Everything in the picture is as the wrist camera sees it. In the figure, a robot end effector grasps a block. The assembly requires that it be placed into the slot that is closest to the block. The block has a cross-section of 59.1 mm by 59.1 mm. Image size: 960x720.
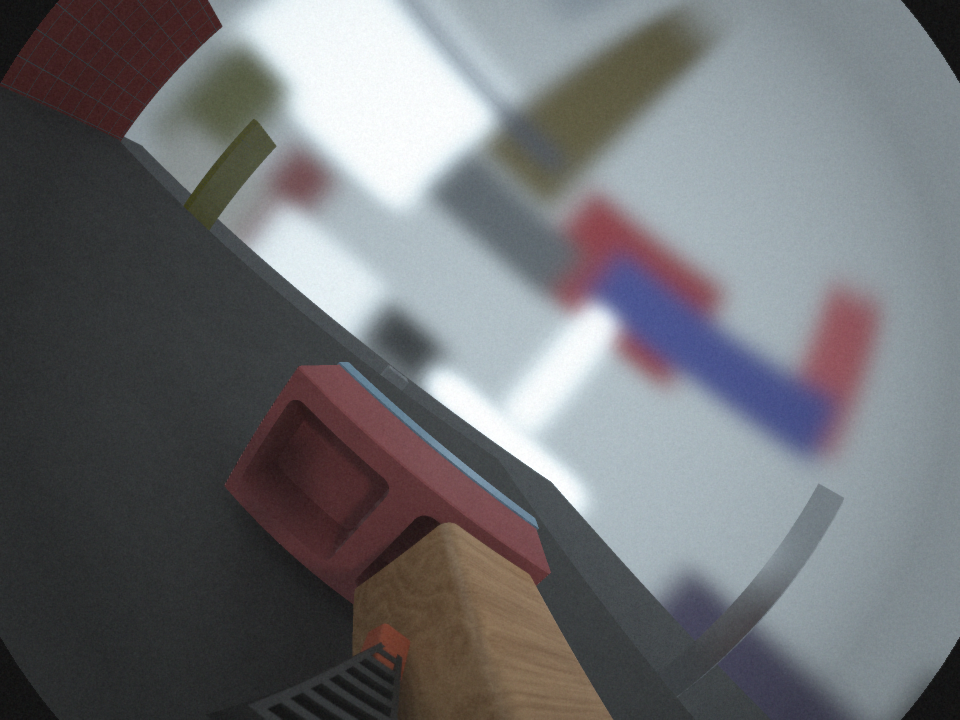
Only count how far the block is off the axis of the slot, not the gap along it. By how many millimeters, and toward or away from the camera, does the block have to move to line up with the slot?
8.7 mm away from the camera.
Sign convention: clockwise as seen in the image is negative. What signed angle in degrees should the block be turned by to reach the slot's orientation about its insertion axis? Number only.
7
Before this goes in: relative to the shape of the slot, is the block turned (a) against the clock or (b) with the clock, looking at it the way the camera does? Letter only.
b
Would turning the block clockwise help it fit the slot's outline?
No.
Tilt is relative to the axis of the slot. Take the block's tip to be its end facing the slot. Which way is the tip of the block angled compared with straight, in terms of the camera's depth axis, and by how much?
Toward the camera, 9°
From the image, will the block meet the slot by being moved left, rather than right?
Yes
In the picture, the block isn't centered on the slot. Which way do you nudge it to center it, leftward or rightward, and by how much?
Leftward, 4.7 mm
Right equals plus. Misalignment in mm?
4.7 mm
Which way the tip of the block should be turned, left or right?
It should be turned to the right.
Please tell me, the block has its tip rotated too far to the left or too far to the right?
Too far to the left.
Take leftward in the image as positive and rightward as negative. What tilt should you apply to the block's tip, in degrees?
-15°
